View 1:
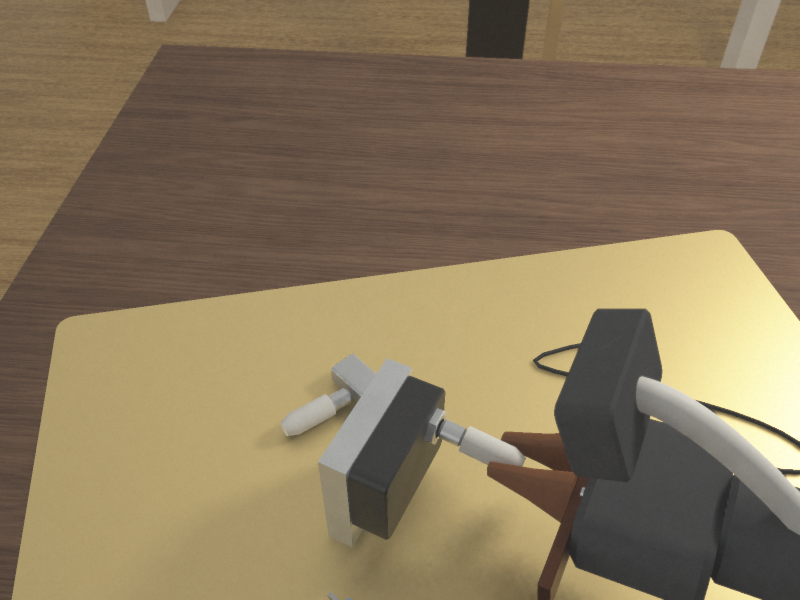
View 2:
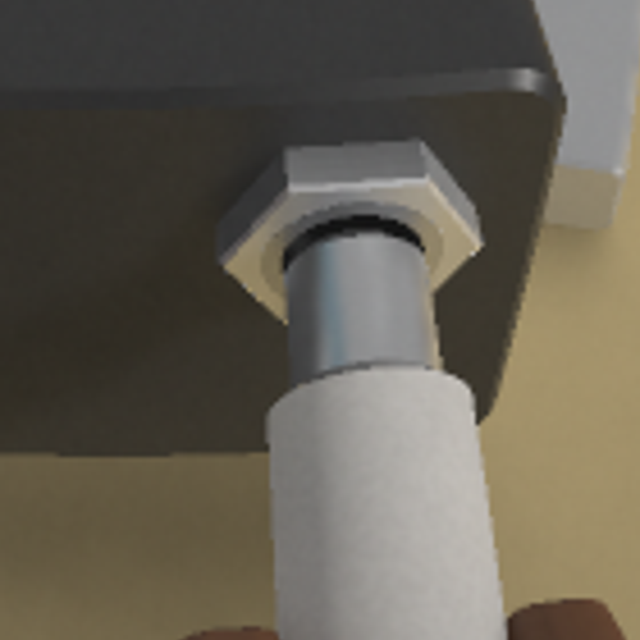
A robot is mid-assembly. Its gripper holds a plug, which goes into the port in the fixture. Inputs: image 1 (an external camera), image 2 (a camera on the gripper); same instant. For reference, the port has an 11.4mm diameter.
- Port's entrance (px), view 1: [439, 428]
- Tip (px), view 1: [440, 427]
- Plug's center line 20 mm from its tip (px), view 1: [474, 443]
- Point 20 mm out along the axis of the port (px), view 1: [474, 442]
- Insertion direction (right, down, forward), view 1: [-0.89, -0.32, 0.31]
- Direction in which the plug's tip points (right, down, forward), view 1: [-0.89, -0.39, 0.24]
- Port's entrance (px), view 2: [352, 259]
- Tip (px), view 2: [353, 256]
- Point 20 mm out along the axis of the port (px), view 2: [378, 474]
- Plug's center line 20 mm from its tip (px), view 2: [377, 485]
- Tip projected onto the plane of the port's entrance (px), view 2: [352, 250]
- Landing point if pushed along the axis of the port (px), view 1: [439, 427]

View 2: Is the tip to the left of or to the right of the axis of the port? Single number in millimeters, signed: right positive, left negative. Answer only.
0.1

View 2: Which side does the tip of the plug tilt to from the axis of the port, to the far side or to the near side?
Near side

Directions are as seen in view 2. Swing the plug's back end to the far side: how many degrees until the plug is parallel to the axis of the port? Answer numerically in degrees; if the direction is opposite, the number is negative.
-6
